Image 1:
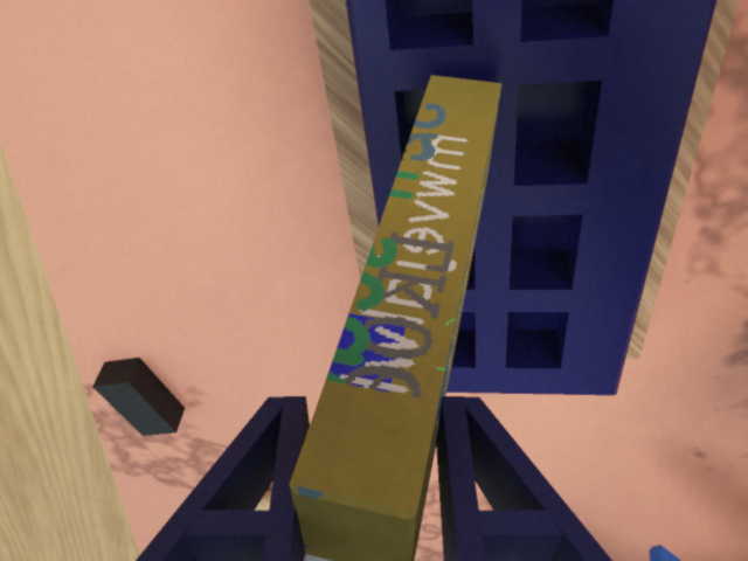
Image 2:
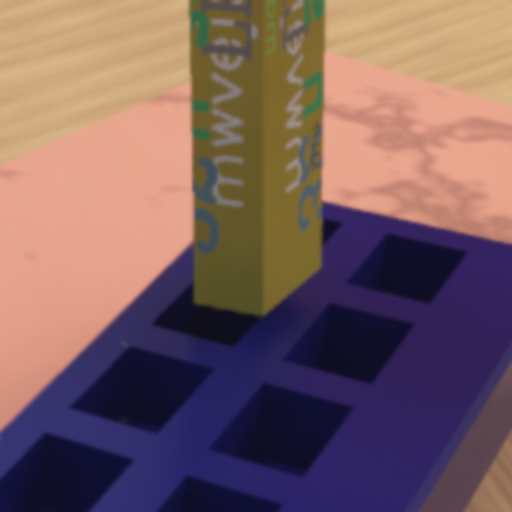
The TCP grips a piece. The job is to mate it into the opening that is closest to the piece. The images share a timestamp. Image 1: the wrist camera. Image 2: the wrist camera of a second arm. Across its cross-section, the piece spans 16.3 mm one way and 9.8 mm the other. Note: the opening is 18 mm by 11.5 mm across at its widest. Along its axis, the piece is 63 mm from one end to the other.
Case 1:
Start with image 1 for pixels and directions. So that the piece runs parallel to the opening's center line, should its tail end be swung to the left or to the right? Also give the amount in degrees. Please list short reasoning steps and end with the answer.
Tip at [461, 128]
50 mm back along its center line: [387, 412]
If it were straight, that would be at [456, 419]
The difference has a component of 68.6 px to the left
At about 10.49 px/mm, that's 68.6 / 10.49 = 6.5 mm
Its tail end leans asin(6.5 / 50) = 7° that way, so its tip points to the right
Answer: Right, 7°
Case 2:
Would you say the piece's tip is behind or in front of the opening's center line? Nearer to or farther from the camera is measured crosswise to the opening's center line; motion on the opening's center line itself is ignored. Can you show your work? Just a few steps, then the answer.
Image 1: tip at [461, 128], opening at [436, 141]
Image 2: tip at [258, 287], opening at [217, 307]
Let g be the gap along the axis, d the offset away from image 1's camera, and s the offset to the right in image 1
s ≈ 3.6 mm
In image 1 it looks -2.1 mm out along the axis: 0.55 g + 0.83 d - 0.03 s = -2.1
In image 2 it looks 3.1 mm out along the axis: 0.89 g - 0.43 d - 0.18 s = 3.1
Solving: g = 2.3 mm, d = -3.9 mm
Answer: In front
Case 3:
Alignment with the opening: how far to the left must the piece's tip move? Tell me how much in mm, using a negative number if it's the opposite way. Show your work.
Tip at [461, 128], opening at [436, 141]
Gap along the axis ≈ 2.3 mm
Pushed straight in, it lands at [461, 119]
Its miss has a component of 23.8 px to the right
Scale that way ≈ 6.58 px/mm
Offset = 23.8 / 6.58 = 3.6 mm
Answer: 3.6
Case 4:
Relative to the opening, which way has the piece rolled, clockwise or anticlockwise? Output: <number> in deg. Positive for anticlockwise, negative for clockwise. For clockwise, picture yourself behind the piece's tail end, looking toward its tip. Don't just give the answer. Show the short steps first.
Across its tip, its midline runs from [431, 124] to [491, 132]
Matched to the opening, that would run from [431, 127] to [491, 129]
So it's rolled about 7° clockwise
Answer: -7
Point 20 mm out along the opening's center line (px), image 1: [431, 226]
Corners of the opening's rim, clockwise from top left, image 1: [394, 91], [473, 86], [474, 187], [404, 189]
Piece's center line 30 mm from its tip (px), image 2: [258, 65]
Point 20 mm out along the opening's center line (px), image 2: [235, 166]
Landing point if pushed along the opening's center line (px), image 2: [256, 303]
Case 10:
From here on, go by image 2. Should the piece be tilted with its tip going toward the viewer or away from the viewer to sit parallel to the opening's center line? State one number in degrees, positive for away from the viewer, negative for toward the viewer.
2
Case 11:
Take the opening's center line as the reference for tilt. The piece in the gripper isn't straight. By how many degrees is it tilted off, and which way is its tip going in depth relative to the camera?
2°, tip toward the camera
